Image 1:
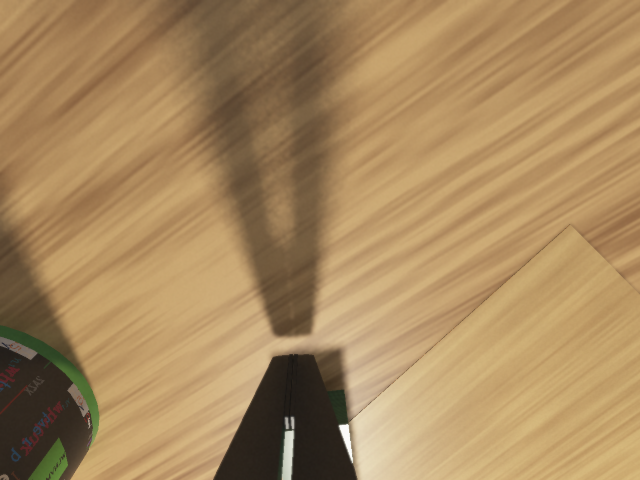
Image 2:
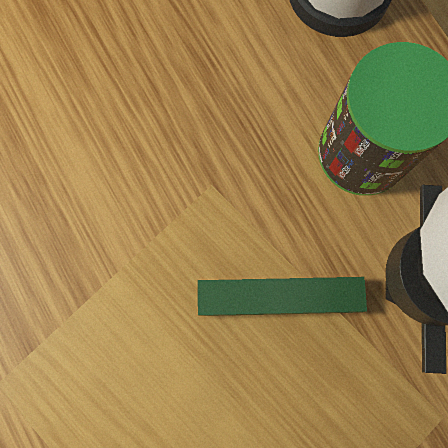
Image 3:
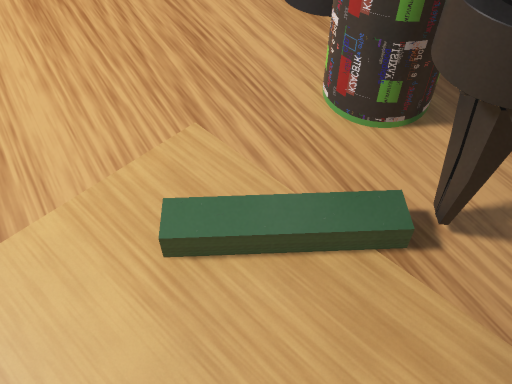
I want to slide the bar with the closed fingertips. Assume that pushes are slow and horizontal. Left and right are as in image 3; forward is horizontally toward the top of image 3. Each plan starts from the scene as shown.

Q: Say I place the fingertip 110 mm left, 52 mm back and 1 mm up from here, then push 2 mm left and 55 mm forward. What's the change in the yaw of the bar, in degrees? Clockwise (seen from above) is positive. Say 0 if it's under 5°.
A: 26

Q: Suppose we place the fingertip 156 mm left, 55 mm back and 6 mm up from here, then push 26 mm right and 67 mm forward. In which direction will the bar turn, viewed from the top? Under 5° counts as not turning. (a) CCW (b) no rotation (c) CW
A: c

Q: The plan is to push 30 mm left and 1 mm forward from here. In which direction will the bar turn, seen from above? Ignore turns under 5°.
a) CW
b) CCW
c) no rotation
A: c

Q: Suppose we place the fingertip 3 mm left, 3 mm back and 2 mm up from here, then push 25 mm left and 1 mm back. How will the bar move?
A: It slides along with almost no turn.

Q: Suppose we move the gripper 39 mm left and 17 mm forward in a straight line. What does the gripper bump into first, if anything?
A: The bar

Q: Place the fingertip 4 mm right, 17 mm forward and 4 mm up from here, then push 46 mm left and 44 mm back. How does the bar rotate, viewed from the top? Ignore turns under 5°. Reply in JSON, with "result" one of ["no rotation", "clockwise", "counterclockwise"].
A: {"result": "clockwise"}

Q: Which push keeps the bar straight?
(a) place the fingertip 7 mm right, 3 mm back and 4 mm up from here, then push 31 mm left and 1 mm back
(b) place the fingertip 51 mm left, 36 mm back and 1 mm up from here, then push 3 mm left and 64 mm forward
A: (a)

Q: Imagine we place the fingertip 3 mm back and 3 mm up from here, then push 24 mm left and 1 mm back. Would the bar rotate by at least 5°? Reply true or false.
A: false

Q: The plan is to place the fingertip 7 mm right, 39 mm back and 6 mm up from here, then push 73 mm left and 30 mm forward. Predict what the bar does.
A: It slides, and turns counterclockwise by about 15° (seen from above).

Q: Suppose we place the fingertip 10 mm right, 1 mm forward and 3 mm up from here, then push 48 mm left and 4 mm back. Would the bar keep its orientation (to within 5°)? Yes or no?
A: Yes

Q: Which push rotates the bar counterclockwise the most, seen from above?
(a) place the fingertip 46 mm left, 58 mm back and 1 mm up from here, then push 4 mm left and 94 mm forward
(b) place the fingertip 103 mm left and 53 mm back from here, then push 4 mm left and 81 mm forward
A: (a)
